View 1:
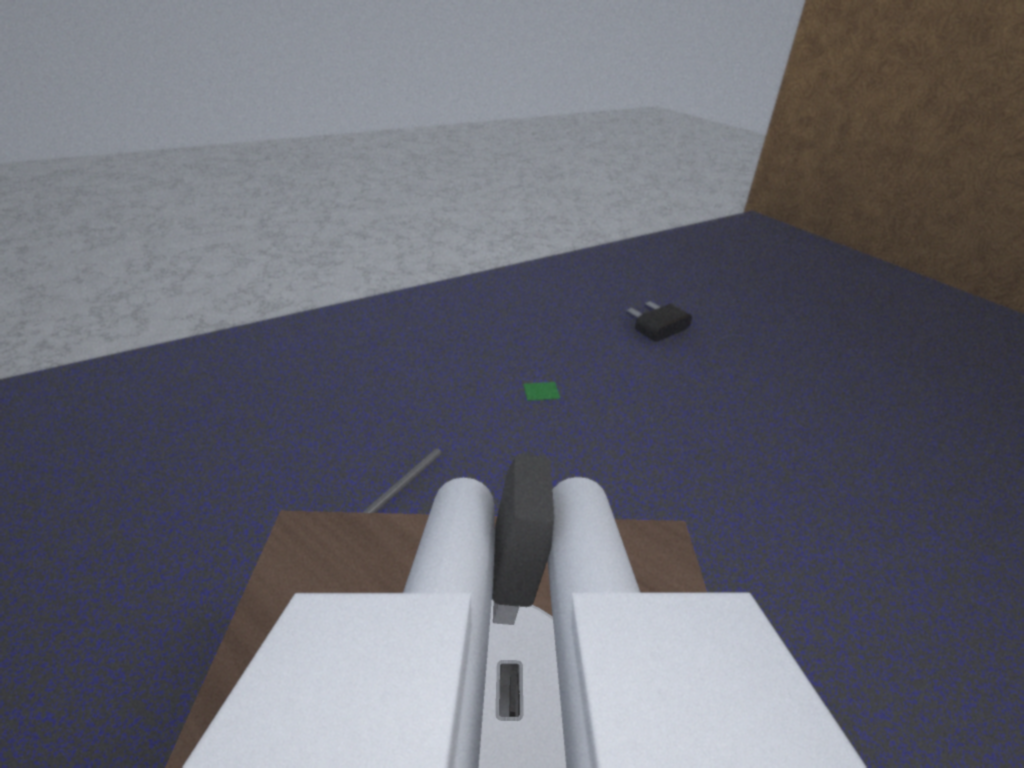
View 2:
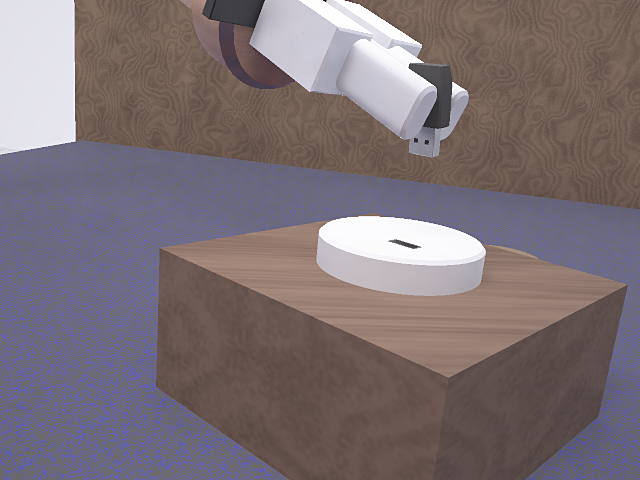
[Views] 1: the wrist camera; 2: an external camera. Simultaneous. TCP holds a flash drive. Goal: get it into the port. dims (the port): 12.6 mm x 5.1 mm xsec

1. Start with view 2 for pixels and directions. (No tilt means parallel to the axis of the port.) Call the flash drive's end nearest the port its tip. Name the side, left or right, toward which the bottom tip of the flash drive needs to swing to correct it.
left

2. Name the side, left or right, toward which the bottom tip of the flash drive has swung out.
right

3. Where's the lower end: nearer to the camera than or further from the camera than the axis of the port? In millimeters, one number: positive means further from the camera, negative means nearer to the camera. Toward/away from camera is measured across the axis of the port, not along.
1

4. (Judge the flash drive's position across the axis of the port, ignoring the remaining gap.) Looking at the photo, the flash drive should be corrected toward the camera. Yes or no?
Yes

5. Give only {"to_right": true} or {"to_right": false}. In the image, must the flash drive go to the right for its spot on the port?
{"to_right": false}

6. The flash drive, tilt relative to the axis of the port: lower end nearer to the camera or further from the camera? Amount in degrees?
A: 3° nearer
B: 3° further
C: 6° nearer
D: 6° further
D

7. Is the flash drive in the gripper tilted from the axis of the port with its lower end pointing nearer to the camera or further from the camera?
further

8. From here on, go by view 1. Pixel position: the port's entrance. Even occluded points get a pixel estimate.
(509, 689)

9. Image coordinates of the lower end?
(503, 597)

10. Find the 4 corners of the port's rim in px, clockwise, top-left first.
(500, 663), (519, 663), (519, 717), (498, 716)

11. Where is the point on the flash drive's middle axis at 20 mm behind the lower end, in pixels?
(519, 539)

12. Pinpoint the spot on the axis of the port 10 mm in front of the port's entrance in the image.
(510, 670)

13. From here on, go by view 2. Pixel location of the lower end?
(423, 154)

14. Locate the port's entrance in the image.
(404, 244)

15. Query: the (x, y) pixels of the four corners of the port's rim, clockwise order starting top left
(389, 241), (396, 239), (420, 247), (413, 248)

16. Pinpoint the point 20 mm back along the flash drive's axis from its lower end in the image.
(426, 104)

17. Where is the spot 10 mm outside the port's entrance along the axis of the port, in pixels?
(407, 220)

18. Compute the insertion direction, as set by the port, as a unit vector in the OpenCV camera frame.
[-0.09, 0.96, 0.26]

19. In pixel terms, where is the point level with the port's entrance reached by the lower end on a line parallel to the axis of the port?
(411, 244)

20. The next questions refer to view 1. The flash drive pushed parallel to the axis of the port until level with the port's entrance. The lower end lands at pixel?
(500, 680)
